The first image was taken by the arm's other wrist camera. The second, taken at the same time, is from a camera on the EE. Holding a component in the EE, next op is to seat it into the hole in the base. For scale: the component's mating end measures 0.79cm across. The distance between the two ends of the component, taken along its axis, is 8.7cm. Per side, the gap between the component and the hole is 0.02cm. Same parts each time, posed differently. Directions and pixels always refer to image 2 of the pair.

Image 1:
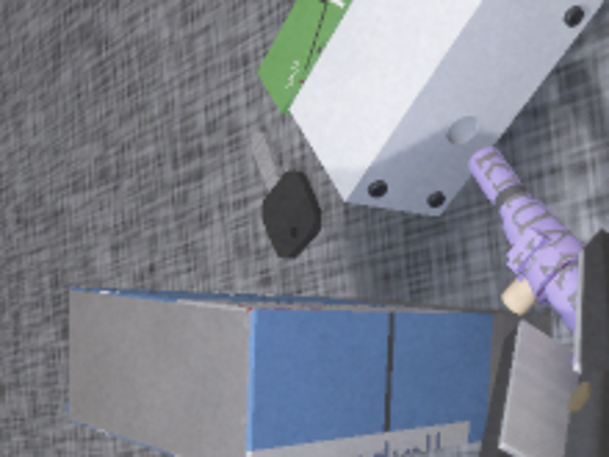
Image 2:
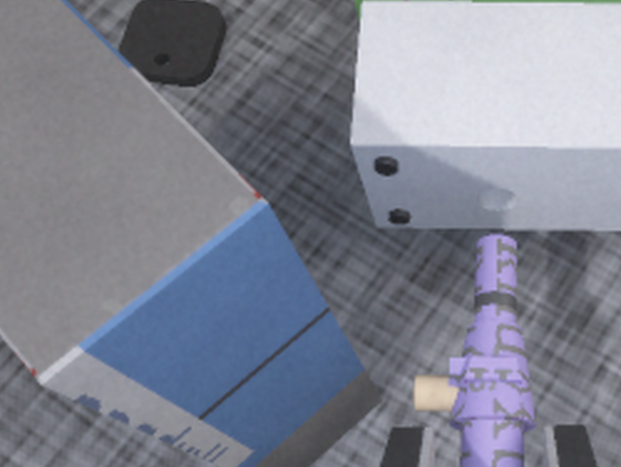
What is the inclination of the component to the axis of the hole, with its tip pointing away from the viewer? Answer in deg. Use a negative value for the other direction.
0
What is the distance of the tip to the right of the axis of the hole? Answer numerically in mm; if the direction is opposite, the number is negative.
0

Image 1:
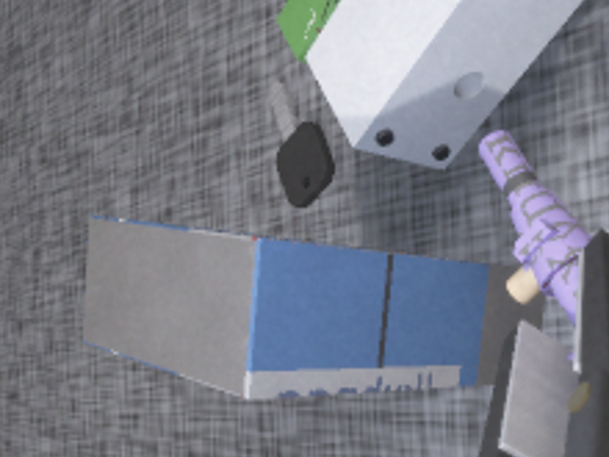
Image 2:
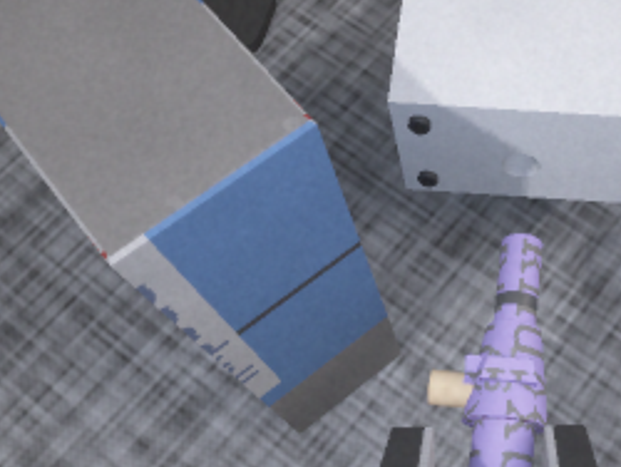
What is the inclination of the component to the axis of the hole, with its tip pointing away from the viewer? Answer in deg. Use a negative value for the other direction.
-3
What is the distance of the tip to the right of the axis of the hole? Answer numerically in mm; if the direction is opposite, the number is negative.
+1

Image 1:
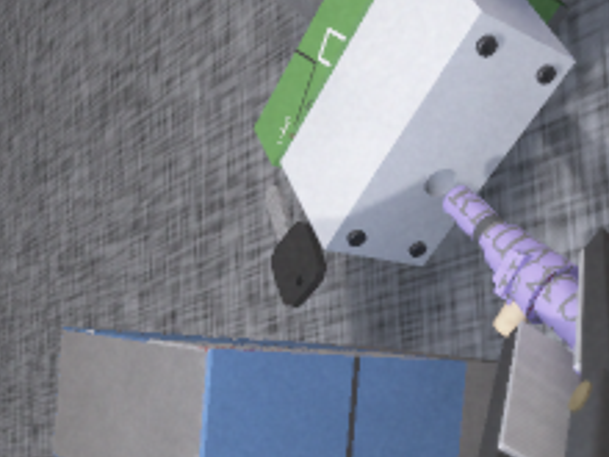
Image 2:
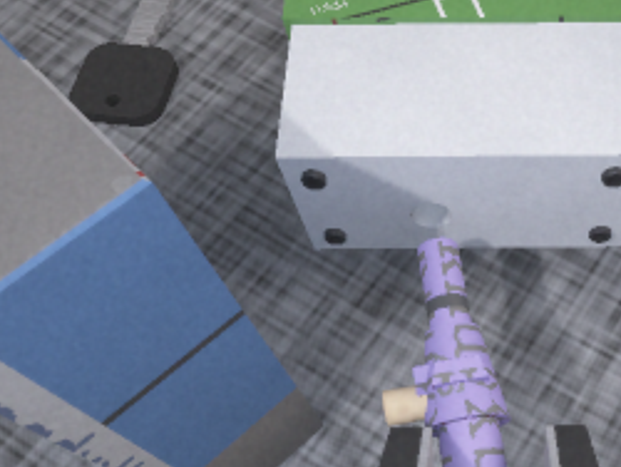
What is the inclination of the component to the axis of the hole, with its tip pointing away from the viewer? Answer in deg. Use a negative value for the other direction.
-5
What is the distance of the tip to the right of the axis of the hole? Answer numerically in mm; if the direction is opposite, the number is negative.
+1

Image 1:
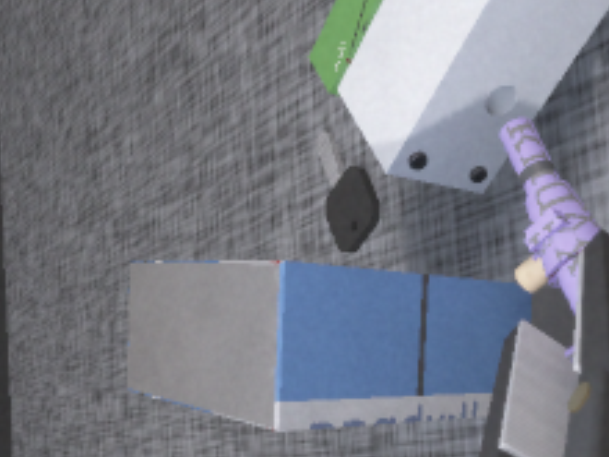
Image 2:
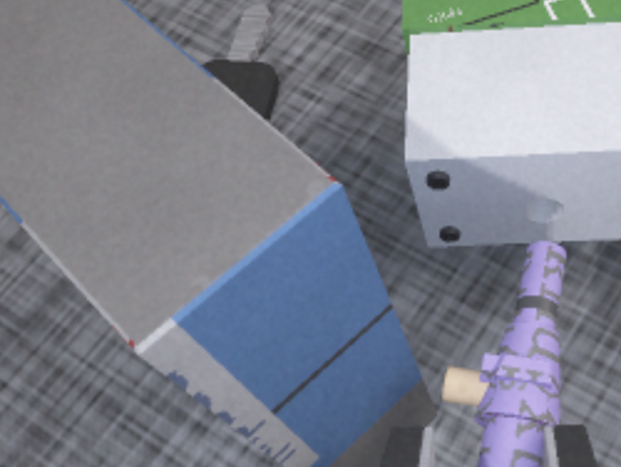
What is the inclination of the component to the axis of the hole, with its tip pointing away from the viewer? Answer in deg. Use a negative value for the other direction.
-2
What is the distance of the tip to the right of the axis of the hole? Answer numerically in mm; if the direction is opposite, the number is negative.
0

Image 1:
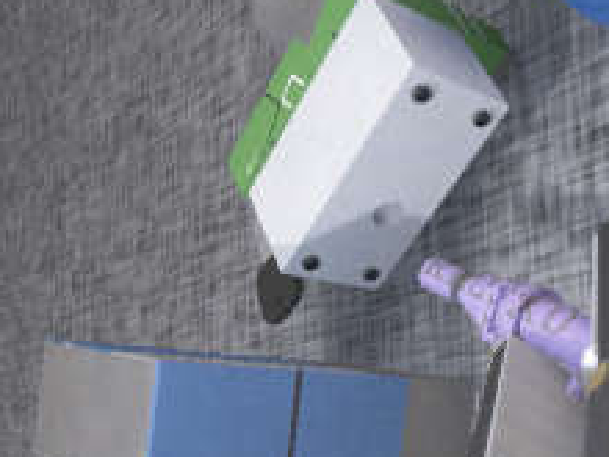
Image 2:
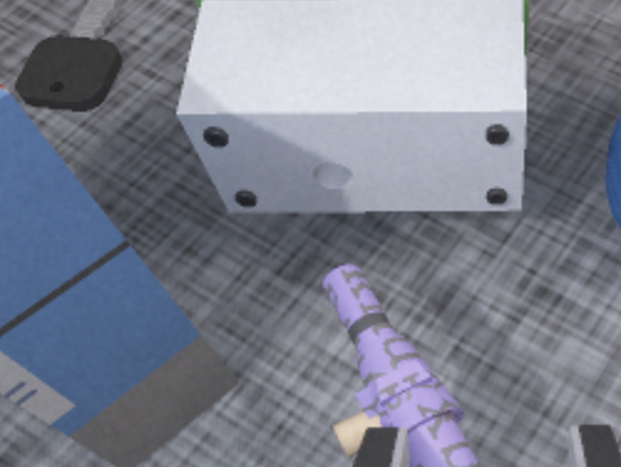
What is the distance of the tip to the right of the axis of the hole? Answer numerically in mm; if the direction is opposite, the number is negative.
+3
